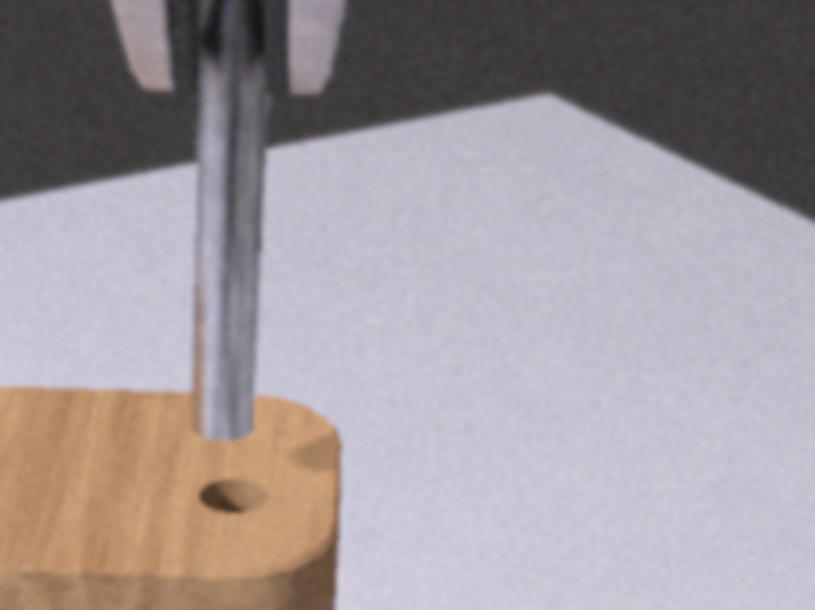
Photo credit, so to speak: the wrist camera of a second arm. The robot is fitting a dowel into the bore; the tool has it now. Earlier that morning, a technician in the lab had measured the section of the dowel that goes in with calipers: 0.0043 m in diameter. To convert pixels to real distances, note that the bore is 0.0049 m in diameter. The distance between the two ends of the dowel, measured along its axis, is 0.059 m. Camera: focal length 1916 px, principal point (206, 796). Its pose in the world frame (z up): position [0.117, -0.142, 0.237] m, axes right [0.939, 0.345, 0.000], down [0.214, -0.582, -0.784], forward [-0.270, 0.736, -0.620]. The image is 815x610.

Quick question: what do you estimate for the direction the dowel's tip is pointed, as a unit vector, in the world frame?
[-0.01, -0.05, -1.00]
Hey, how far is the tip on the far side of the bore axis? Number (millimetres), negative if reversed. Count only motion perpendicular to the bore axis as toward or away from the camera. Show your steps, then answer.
Tip at (222, 426), bore at (233, 495)
Gap along the axis ≈ 5.4 mm
Pushed straight in, it lands at (221, 496)
Its miss has a component of 0.3 px towards the camera
Scale that way ≈ 7.08 px/mm
Offset = 0.3 / 7.08 = 0.0 mm
Answer: 0.0
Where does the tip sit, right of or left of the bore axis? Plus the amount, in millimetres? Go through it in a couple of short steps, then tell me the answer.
Tip at (222, 426), bore at (233, 495)
Gap along the axis ≈ 5.4 mm
Pushed straight in, it lands at (221, 496)
Its miss has a component of 11.5 px left
Scale that way ≈ 14.25 px/mm
Offset = 11.5 / 14.25 = 0.8 mm
Answer: 0.8 mm left
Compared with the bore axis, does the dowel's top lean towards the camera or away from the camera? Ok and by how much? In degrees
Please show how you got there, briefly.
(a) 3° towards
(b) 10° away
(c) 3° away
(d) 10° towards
Tip at (222, 426)
20 mm back along its center line: (232, 130)
If it were straight, that would be at (223, 135)
The difference has a component of 5.0 px away from the camera
At about 5.6 px/mm, that's 5.0 / 5.6 = 0.9 mm
Its top leans asin(0.9 / 20) = 3° that way, so its tip points towards the camera
Answer: c
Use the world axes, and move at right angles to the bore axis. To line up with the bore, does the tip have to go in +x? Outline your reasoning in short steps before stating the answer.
Move right ≈ 0.8 mm, along [0.94, 0.33, 0.00]
Move away from the camera ≈ 0.0 mm, along [-0.33, 0.94, 0.00]
x: 0.8 × 0.94 + 0.0 × -0.33 = 0.8 mm
Answer: Yes
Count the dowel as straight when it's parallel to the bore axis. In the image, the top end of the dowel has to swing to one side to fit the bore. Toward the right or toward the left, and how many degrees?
Toward the left, 2°
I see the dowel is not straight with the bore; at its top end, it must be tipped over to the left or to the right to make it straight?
It must be tipped to the left.
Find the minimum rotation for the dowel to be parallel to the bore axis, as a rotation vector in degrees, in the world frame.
[3, -1, 0]
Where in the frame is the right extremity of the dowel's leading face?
(253, 427)
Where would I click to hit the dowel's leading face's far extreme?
(222, 413)
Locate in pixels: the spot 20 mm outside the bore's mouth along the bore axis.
(235, 219)
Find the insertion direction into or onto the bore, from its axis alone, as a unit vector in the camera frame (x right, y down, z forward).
[0.00, 0.78, 0.62]
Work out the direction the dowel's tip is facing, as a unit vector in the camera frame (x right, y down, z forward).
[-0.03, 0.81, 0.58]
